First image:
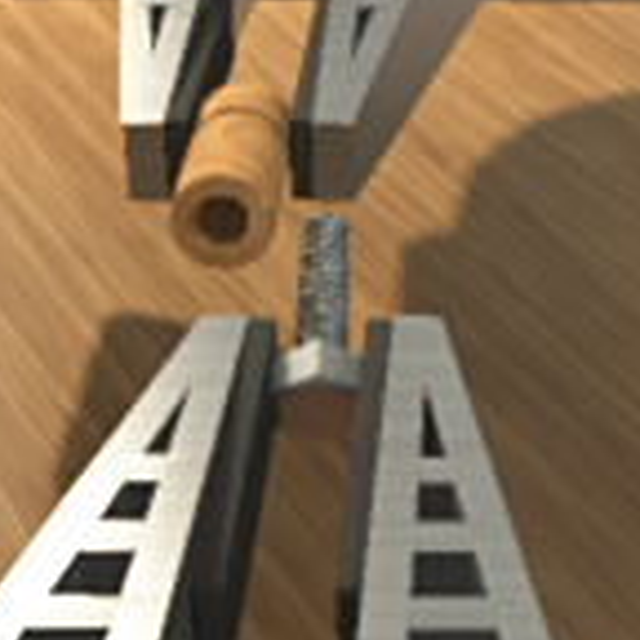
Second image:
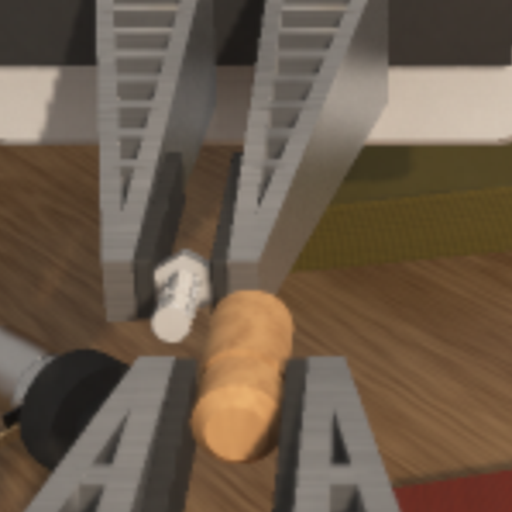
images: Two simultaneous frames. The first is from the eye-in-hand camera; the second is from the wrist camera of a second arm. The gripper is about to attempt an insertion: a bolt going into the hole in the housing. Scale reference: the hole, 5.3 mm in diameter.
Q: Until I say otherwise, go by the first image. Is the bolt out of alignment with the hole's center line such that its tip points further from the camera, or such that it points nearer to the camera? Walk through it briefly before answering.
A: Tip at (326, 230)
20 mm back along its center line: (320, 381)
If it were straight, that would be at (309, 338)
The difference has a component of 43.6 px further from the camera
At about 9.66 px/mm, that's 43.6 / 9.66 = 4.5 mm
Its back end leans asin(4.5 / 20) = 13° that way, so its tip points nearer to the camera
Answer: Nearer
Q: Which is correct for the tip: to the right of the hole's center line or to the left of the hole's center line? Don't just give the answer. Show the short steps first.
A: Tip at (326, 230), hole at (221, 223)
Gap along the axis ≈ 0.7 mm
Pushed straight in, it lands at (327, 226)
Its miss has a component of 103.7 px to the right
Scale that way ≈ 10.39 px/mm
Offset = 103.7 / 10.39 = 10.0 mm
Answer: Right
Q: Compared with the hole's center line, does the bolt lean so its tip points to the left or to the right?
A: Left
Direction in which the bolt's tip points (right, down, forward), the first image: [-0.04, -0.65, 0.76]
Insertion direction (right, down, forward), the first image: [-0.01, -0.45, 0.89]
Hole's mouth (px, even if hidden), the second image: (251, 325)
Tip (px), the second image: (171, 324)
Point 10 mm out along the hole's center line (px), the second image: (257, 287)
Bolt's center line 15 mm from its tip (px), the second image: (181, 294)
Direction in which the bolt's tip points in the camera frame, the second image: [0.04, 0.20, -0.98]
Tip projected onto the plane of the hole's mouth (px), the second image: (170, 327)
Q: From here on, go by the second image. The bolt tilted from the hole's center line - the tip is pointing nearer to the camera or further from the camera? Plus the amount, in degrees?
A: 14 degrees nearer
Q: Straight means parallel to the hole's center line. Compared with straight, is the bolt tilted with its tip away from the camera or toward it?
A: It's tilted with its tip toward the camera.
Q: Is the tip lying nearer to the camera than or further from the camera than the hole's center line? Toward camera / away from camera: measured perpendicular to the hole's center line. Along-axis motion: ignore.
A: Further
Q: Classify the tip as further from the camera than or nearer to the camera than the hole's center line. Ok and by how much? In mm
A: 2.4 mm further
